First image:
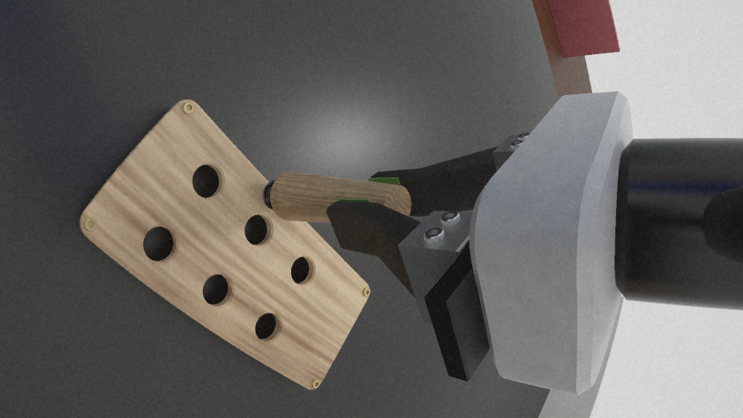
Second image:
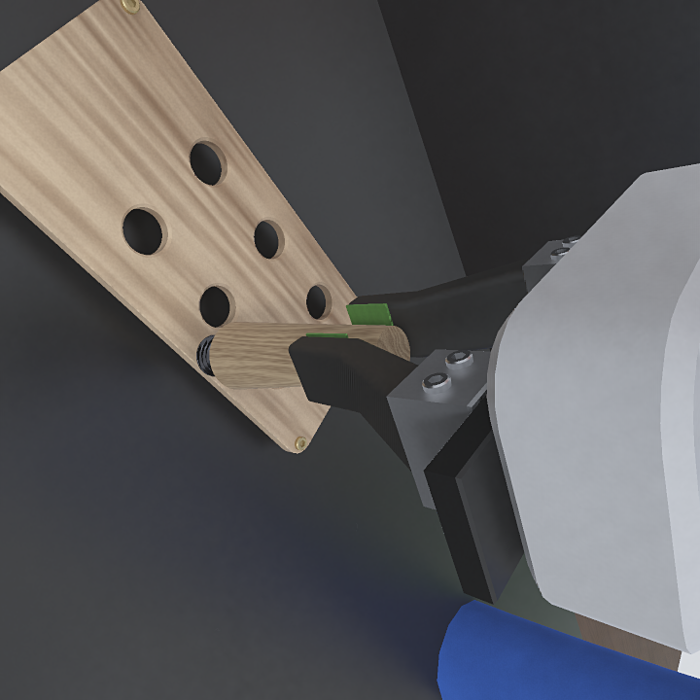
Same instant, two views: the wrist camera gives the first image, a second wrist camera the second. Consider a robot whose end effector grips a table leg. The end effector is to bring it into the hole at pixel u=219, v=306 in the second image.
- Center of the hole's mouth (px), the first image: (259, 230)
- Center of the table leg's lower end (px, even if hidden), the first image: (274, 194)
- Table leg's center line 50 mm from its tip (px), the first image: (336, 200)
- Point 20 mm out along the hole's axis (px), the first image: (280, 233)
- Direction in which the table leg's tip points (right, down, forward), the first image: [-0.71, -0.08, 0.70]
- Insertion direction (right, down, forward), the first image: [-0.73, -0.03, 0.68]
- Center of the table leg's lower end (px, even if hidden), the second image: (213, 355)
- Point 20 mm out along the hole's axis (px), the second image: (251, 305)
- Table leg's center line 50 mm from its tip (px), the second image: (306, 354)
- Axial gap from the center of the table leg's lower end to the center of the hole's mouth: 5.6 mm
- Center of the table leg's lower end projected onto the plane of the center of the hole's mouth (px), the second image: (205, 355)
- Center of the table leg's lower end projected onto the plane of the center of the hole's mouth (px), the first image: (269, 194)
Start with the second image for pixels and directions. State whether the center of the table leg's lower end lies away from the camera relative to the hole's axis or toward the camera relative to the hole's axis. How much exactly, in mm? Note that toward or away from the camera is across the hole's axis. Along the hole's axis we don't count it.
Toward, 6.2 mm
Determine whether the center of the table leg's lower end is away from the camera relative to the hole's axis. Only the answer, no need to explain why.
No
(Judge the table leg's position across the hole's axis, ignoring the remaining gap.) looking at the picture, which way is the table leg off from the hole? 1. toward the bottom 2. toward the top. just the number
1
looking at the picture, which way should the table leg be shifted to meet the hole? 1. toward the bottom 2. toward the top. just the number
2
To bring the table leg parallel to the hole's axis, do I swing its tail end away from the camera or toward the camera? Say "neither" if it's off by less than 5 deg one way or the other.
neither
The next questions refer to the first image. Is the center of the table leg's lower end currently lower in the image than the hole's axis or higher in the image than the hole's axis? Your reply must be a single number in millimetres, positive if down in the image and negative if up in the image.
-19.1
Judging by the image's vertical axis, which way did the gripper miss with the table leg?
Up
